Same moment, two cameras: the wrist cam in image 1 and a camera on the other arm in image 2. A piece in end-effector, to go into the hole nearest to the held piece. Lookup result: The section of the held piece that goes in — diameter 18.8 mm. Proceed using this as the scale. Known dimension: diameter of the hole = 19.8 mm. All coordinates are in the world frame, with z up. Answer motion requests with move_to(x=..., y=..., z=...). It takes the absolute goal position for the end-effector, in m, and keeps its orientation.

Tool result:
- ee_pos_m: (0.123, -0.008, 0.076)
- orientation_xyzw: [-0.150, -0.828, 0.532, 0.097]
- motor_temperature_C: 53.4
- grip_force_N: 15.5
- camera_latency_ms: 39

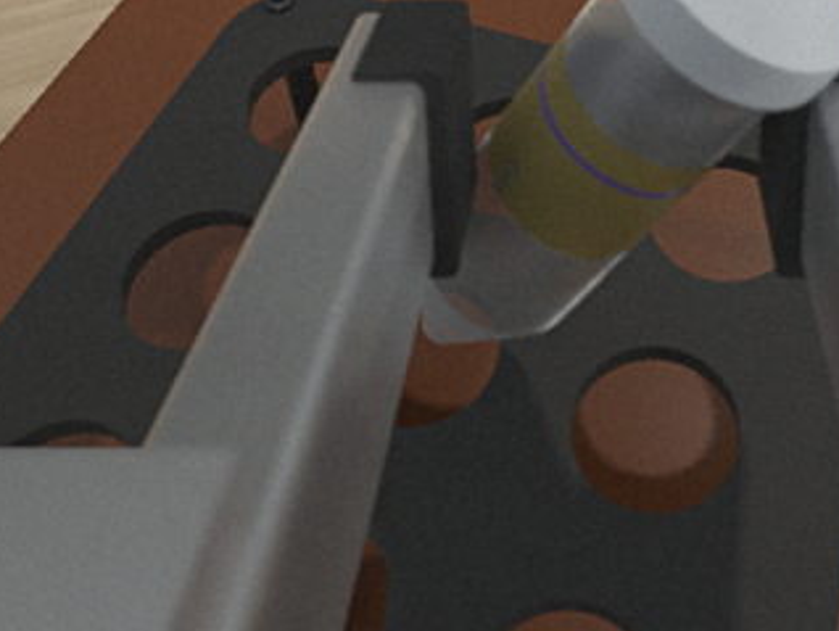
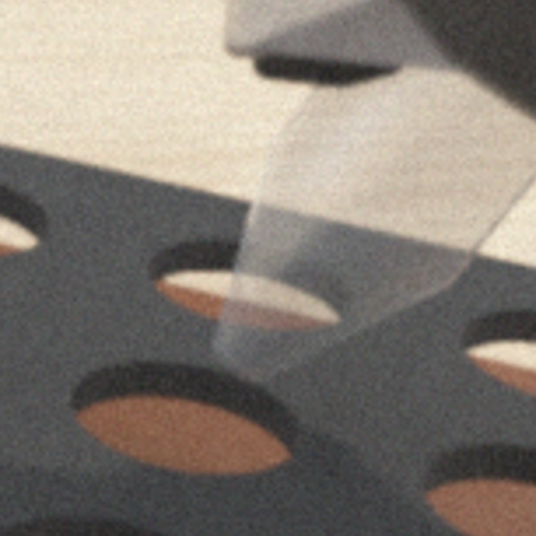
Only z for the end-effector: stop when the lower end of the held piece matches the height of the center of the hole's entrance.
move_to(x=0.123, y=-0.008, z=0.071)
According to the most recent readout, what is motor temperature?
53.4 C
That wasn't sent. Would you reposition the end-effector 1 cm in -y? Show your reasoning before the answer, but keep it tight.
Now at (0.123, -0.008, 0.076)
Move by (0.000, -0.010, 0.000)
x: 0.123 + 0.000 = 0.123
y: -0.008 - 0.010 = -0.018
z: 0.076 + 0.000 = 0.076
Answer: move_to(x=0.123, y=-0.018, z=0.076)
